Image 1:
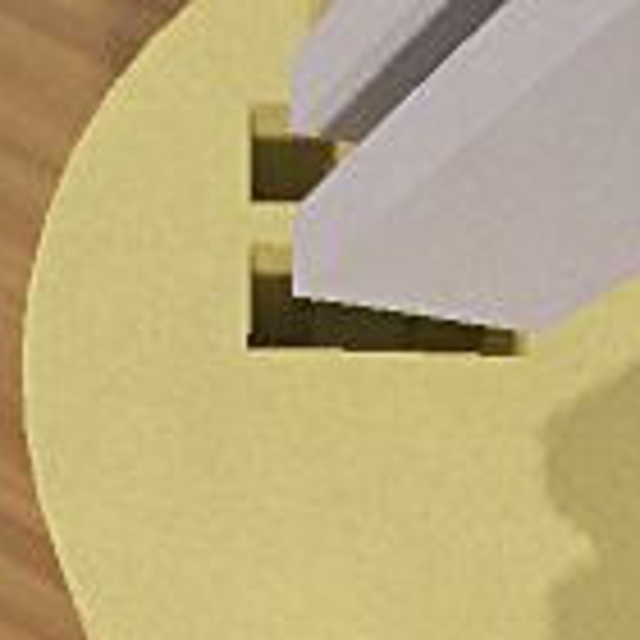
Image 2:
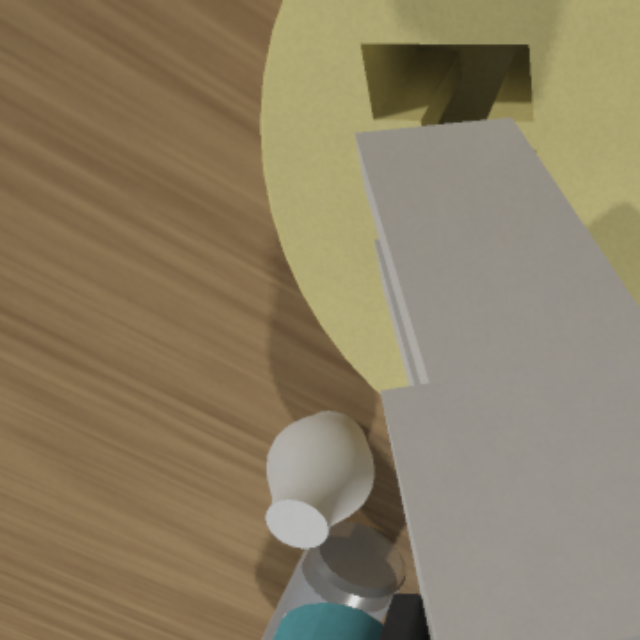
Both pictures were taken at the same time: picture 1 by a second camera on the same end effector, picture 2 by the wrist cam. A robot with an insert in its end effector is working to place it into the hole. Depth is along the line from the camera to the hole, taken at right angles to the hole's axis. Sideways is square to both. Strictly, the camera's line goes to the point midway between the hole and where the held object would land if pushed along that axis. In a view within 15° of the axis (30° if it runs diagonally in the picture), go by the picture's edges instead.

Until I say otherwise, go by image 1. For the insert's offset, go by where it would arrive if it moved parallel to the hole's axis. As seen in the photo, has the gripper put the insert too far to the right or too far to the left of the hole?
It has put it too far to the right.

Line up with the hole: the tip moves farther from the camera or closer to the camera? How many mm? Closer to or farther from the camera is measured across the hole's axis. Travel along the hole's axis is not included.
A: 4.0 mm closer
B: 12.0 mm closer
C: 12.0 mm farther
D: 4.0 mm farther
D

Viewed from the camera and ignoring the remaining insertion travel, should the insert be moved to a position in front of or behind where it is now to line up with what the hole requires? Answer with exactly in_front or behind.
behind

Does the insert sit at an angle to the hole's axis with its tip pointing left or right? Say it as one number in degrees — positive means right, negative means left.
-18.1
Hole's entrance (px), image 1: [386, 225]
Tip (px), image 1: [412, 197]
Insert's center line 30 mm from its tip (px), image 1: [594, 43]
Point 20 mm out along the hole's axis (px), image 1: [409, 135]
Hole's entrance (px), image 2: [455, 135]
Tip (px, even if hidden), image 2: [444, 203]
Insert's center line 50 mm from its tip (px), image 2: [512, 361]
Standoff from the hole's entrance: 16.6 mm
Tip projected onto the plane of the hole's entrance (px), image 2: [461, 163]
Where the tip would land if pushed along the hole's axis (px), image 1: [393, 267]
